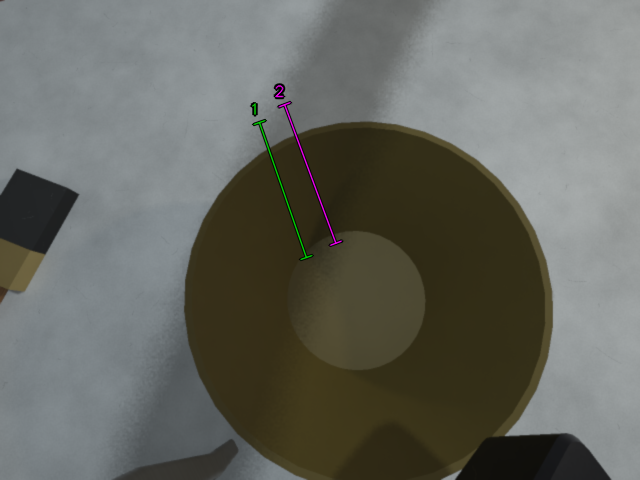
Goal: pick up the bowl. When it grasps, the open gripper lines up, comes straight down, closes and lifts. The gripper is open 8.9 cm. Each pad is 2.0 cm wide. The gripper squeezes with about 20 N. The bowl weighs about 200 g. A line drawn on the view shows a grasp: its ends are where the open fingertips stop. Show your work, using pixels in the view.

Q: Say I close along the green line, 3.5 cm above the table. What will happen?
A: Open fingertips: (259, 122) and (306, 257)
Way in: clear.
The fingers overlap it by 3.2 cm from their tips.
Width at the pads: 2.7 cm
Once gripped, the pads press on it about 25° from head-on.
Weight: about 200 g
Center of mass: (359, 293), 7.3 cm horizontally from the middle of where it's gripped
That's more twist than the pads can resist.
Answer: It swings in the fingers, since they grip too far from its center of mass.
